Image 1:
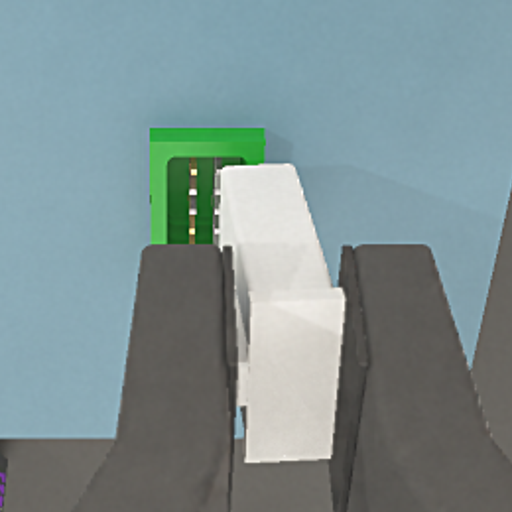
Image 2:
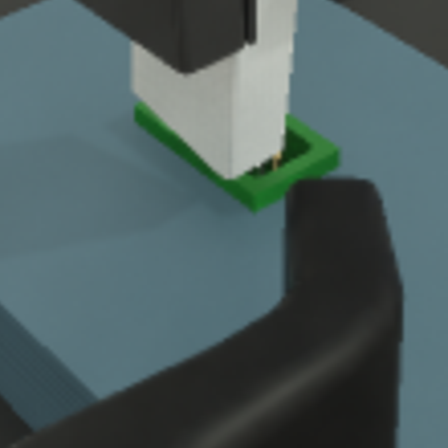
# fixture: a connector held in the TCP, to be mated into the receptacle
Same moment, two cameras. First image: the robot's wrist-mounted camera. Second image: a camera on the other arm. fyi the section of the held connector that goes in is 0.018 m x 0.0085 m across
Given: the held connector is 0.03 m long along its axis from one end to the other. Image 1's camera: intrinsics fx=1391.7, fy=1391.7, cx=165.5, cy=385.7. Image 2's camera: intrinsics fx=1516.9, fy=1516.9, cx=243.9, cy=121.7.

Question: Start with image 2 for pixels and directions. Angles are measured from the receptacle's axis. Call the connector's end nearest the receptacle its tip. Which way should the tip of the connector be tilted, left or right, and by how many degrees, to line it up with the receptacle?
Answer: Right, 3 degrees
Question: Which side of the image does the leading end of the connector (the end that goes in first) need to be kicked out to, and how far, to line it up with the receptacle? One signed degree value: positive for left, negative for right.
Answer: -3°
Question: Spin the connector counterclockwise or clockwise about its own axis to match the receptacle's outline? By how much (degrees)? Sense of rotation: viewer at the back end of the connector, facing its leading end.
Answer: 0°
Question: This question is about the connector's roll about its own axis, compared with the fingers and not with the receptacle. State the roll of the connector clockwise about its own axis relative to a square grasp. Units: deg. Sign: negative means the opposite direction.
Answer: 0
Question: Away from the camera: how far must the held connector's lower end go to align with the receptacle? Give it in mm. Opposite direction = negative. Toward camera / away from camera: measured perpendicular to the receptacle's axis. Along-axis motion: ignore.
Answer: 5
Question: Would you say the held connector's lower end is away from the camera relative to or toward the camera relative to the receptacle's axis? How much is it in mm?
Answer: 5 mm toward
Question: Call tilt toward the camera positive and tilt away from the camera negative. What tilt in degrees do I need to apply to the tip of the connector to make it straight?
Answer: +10°
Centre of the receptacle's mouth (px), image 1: (205, 219)
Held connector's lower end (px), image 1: (255, 233)
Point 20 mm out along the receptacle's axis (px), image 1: (209, 335)
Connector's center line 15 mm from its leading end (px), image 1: (272, 302)
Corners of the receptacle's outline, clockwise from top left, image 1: (166, 156), (247, 156), (241, 278), (166, 278)
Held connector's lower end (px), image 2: (206, 119)
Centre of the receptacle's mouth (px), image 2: (235, 126)
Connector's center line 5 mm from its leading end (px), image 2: (208, 89)
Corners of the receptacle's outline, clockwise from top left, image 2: (156, 105), (215, 77), (317, 147), (256, 179)
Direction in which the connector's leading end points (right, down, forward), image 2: [-0.05, 0.68, 0.73]
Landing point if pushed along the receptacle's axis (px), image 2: (207, 152)
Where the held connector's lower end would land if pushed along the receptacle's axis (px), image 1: (253, 207)
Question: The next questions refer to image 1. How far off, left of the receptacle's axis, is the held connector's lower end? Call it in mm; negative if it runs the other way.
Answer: -6
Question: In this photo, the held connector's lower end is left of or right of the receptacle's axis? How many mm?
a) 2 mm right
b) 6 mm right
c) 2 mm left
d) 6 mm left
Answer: b
